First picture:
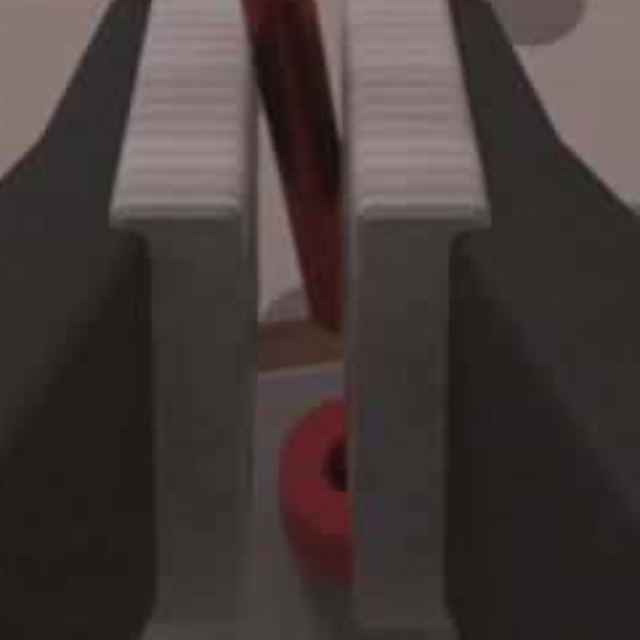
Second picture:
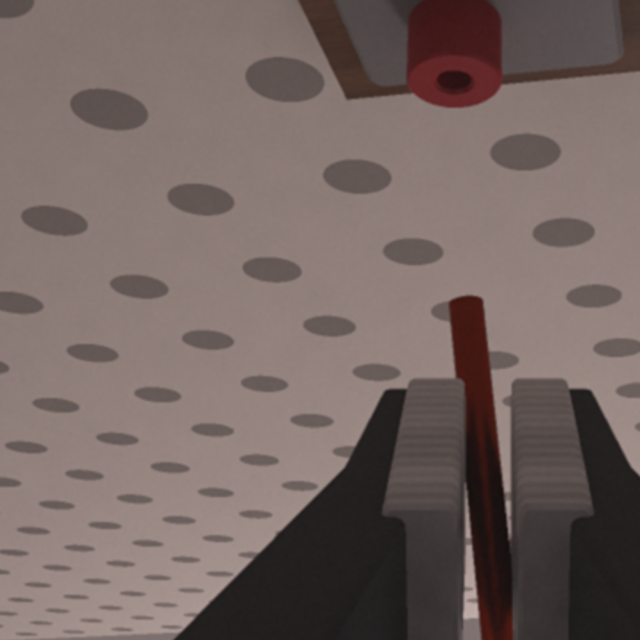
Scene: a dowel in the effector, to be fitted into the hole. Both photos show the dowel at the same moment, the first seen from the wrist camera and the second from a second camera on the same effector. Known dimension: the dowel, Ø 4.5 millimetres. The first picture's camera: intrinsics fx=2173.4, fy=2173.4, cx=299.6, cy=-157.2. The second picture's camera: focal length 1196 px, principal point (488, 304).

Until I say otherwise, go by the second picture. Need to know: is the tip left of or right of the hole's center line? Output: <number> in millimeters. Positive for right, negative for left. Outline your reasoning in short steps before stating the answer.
Tip at (465, 302), hole at (454, 82)
Gap along the axis ≈ 33.7 mm
Pushed straight in, it lands at (467, 81)
Its miss has a component of 13.5 px right
Scale that way ≈ 7.21 px/mm
Offset = 13.5 / 7.21 = 1.9 mm
=> +1.9
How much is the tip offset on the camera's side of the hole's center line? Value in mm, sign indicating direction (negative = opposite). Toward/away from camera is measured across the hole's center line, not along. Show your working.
The second picture: tip at (465, 302), hole at (454, 82)
The first picture: tip at (338, 305), hole at (354, 466)
Let g be the gap along the axis, d the offset away from the second picture's camera, and s the offset to the right in the second picture
s ≈ 1.9 mm
In the second picture it looks 27.5 mm out along the axis: 0.82 g + 0.57 d = 27.5
In the first picture it looks 11.4 mm out along the axis: 0.35 g + 0.94 d - 0.04 s = 11.4
Solving: g = 33.8 mm, d = -0.4 mm
=> +0.4
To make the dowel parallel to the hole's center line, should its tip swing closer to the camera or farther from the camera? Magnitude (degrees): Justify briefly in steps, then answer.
If it were straight, the dowel would be seen about 66° from end-on
It's seen about 68° from end-on
Its tail end leans 68 - 66 = 2° farther from the camera, so its tip points closer to the camera
=> Farther, 2°
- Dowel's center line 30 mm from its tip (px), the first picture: (296, 93)
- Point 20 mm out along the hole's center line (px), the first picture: (359, 375)
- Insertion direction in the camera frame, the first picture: [0.00, 0.59, 0.81]
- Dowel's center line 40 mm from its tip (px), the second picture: (499, 622)
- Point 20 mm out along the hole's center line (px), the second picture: (452, 209)
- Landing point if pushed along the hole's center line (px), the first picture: (332, 469)
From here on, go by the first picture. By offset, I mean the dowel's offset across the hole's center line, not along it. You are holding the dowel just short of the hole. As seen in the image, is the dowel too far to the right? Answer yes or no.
No
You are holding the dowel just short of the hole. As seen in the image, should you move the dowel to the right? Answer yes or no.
Yes
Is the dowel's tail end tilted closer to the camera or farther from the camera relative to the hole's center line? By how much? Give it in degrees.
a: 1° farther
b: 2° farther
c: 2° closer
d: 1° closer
b
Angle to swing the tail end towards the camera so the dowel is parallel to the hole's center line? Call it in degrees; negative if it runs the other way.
+2
